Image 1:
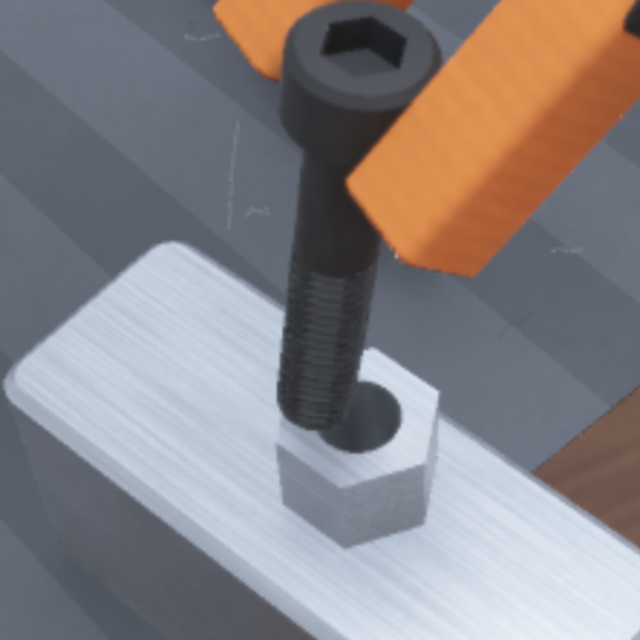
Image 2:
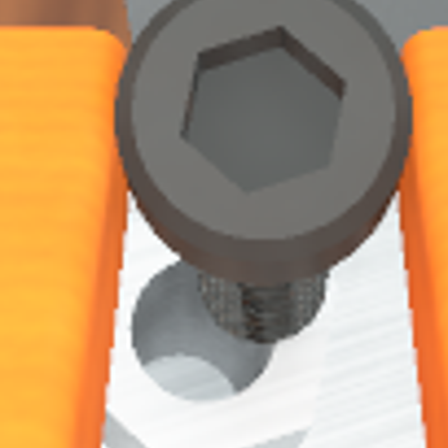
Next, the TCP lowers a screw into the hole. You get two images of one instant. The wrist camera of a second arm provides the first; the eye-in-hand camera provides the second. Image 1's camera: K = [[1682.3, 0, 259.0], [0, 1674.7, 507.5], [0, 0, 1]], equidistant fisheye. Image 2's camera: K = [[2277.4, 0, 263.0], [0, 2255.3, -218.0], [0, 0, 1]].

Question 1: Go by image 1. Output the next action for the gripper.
Swing the screw's top 7.1 deg left, pivoting on its tip. Move the screw 4 mm right and 2 mm to the near side. Then push it straight in.
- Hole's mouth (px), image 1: (357, 416)
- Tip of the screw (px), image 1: (314, 400)
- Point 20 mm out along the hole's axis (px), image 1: (351, 291)
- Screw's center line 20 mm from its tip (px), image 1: (331, 279)
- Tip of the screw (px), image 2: (263, 280)
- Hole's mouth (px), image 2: (203, 328)
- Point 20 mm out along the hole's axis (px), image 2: (226, 247)
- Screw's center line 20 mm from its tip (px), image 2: (263, 227)
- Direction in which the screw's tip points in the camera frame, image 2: [0.00, 0.35, 0.94]
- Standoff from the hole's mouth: 1 mm
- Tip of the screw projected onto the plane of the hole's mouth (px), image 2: (262, 282)
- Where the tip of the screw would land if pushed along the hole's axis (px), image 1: (315, 403)
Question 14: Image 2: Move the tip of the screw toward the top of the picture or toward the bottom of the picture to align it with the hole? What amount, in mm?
3 mm down
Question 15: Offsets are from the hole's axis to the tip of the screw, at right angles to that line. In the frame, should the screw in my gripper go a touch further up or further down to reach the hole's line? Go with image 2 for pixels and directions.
down
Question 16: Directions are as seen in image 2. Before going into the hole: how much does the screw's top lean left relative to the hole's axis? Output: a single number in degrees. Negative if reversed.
4.8
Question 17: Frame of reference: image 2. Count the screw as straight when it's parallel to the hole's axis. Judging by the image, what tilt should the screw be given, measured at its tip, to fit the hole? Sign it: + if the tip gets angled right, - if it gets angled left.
-4.8°
